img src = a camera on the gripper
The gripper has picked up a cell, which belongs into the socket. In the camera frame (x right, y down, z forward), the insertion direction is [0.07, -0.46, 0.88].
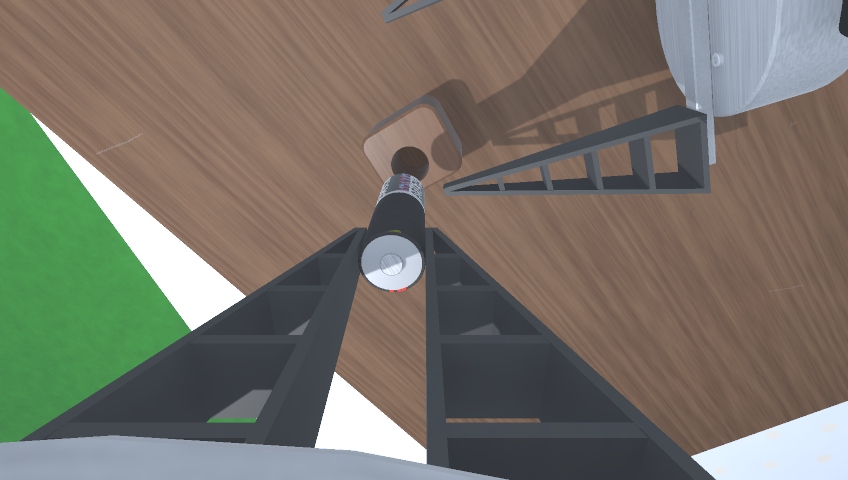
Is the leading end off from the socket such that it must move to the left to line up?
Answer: Yes
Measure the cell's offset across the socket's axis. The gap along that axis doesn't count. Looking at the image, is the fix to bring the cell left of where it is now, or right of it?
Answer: The fix is to bring it left.
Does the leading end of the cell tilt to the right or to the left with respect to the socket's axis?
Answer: Left
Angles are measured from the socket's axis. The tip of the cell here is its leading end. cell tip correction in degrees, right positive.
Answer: 2.4
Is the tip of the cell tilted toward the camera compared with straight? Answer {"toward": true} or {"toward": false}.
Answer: {"toward": false}
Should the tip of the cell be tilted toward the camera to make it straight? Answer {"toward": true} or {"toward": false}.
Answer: {"toward": true}
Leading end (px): (403, 194)
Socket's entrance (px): (410, 165)
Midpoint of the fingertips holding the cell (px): (396, 235)
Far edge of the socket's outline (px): (404, 182)
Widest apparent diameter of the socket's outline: 38 px
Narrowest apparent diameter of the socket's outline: 36 px
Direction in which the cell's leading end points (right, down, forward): [0.00, -0.39, 0.92]
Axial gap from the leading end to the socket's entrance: 34 mm
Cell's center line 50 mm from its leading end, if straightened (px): (383, 254)
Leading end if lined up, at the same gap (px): (401, 190)
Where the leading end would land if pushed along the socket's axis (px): (411, 169)
